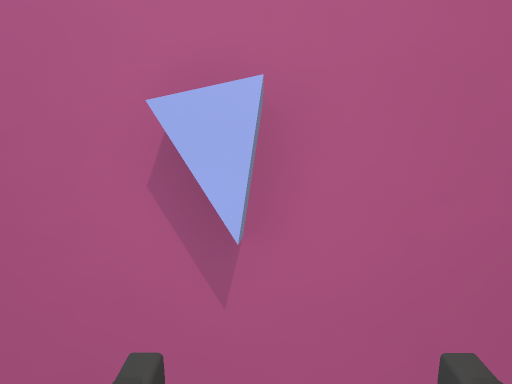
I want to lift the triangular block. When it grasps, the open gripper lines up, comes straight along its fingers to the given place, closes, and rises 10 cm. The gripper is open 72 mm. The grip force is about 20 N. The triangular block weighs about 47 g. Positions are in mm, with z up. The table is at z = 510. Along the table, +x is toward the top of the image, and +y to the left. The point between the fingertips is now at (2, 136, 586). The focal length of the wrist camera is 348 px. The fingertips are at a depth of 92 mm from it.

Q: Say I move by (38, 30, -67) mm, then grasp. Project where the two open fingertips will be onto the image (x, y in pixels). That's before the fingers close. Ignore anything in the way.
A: (142, 216) and (297, 215)

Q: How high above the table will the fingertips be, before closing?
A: 8 mm

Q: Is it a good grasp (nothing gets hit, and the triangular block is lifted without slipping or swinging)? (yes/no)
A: yes

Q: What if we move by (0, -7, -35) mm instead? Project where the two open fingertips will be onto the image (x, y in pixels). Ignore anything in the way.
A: (211, 323) and (410, 323)

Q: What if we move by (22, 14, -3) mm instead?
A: (119, 283) and (379, 282)

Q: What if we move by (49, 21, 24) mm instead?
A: (32, 176) and (388, 173)

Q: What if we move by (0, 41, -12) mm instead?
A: (41, 348) and (279, 348)
